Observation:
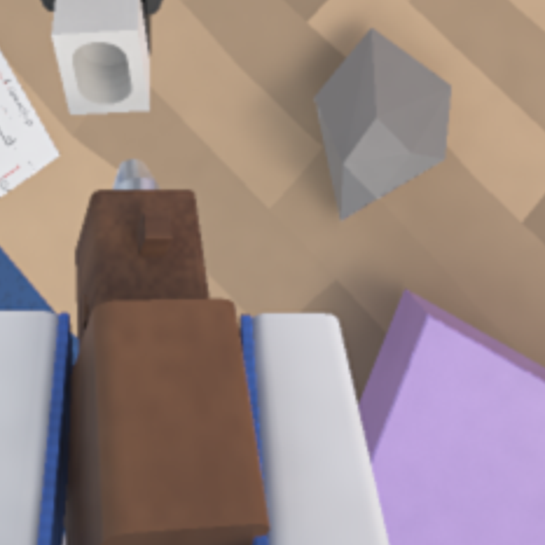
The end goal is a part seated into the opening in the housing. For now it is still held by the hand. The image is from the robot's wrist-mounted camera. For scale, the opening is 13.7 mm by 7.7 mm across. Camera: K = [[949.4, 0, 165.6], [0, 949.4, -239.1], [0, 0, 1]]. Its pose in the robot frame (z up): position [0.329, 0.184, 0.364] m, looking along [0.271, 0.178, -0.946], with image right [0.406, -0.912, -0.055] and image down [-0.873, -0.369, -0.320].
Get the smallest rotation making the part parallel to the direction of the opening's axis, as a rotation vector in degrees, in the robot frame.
[-4, 1, -5]
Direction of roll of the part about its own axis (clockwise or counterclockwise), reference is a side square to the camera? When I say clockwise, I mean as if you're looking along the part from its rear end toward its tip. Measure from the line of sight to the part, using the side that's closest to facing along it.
Clockwise
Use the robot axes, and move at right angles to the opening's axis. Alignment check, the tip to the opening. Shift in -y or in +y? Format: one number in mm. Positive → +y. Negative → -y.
4.7
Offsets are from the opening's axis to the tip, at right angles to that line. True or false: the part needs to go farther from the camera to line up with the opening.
False
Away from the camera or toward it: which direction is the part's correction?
Toward the camera.
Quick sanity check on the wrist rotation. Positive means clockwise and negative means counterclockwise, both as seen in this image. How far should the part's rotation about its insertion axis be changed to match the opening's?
-16°
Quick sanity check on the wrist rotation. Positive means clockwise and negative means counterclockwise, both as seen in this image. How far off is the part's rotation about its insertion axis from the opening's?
16°
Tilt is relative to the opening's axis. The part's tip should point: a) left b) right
b
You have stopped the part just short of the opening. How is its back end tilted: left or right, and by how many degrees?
Right, 6°
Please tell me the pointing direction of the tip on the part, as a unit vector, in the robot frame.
[0.69, 0.46, -0.55]
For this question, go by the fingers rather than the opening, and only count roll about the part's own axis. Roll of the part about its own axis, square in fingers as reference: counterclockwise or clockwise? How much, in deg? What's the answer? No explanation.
11° clockwise
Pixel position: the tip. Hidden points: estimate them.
[129, 173]
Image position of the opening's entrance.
[102, 74]
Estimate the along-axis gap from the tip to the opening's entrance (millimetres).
11.7
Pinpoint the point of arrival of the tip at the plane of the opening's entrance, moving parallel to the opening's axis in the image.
[131, 97]
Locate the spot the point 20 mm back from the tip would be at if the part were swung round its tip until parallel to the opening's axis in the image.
[124, 334]
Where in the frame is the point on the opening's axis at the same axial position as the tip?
[97, 150]
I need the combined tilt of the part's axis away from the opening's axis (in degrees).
6
